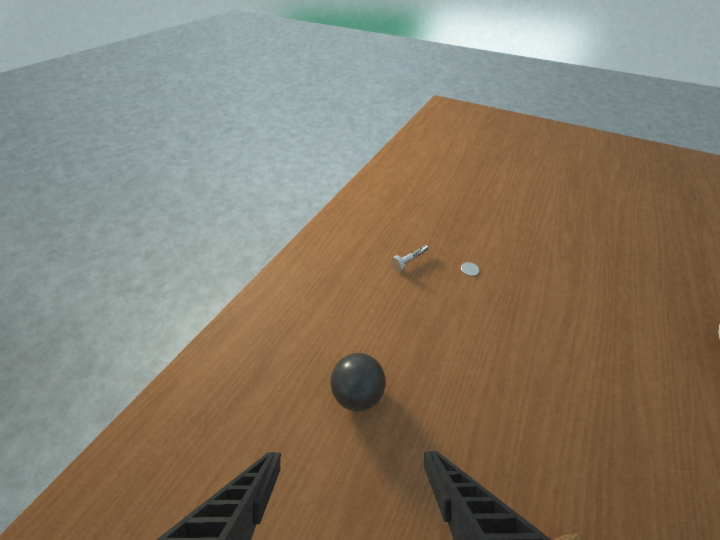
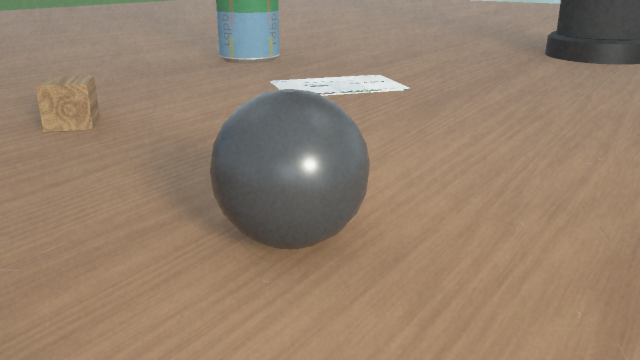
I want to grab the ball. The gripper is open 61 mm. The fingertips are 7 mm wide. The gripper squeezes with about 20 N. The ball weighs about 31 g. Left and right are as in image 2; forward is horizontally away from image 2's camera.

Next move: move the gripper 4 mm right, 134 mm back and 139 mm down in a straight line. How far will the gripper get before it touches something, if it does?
About 123 mm
